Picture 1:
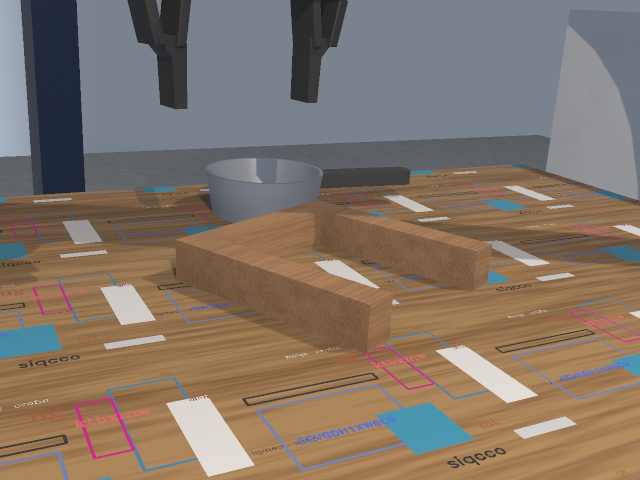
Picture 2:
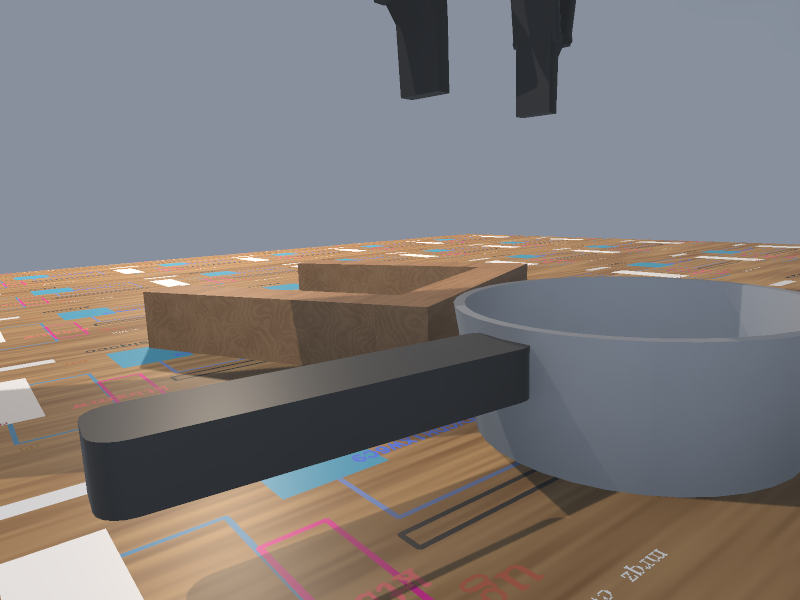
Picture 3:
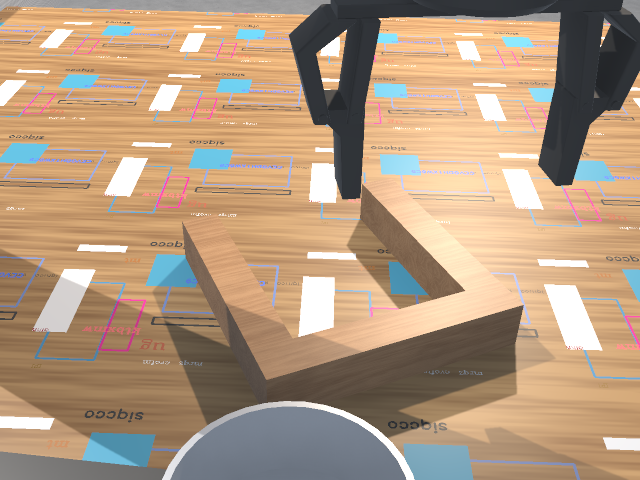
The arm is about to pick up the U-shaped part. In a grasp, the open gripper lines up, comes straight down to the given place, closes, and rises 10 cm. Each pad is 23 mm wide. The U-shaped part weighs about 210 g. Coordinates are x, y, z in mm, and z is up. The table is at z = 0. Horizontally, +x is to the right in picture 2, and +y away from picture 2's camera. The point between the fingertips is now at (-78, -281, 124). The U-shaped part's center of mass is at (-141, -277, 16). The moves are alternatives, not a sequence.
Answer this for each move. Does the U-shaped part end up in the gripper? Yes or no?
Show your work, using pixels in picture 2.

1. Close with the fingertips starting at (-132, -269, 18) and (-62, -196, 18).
Open fingertips: (397, 295) and (493, 276)
Their height above the table: 18 mm
Way in: clear.
The fingers overlap it by 13 mm from their tips.
Width at the pads: 31 mm
Once gripped, the pads press on it head-on.
Weight: about 210 g
Center of mass: (382, 303), 74 mm horizontally from the middle of where it's gripped
The pads can hold that.
Answer: Yes

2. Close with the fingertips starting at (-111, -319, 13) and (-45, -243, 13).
Open fingertips: (436, 319) and (531, 292)
Their height above the table: 13 mm
Way in: a finger hits the U-shaped part at (520, 264).
Answer: No

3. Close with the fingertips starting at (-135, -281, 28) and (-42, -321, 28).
Open fingertips: (390, 282) and (570, 287)
Their height above the table: 28 mm
Way in: clear.
The fingers overlap it by 3 mm from their tips.
Width at the pads: 25 mm
Once gripped, the pads press on it head-on.
Weight: about 210 g
Center of mass: (382, 303), 54 mm horizontally from the middle of where it's gripped
The pads can hold that.
Answer: Yes

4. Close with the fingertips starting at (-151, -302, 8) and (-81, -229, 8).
Open fingertips: (363, 325) and (473, 298)
Their height above the table: 8 mm
Way in: a finger hits the U-shaped part at (486, 265).
Answer: No

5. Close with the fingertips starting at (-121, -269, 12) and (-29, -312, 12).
Open fingertips: (415, 305) and (589, 313)
Their height above the table: 12 mm
Way in: clear.
The fingers overlap it by 19 mm from their tips.
Width at the pads: 25 mm
Once gripped, the pads press on it head-on.
Weight: about 210 g
Center of mass: (382, 303), 57 mm horizontally from the middle of where it's gripped
The pads can hold that.
Answer: Yes
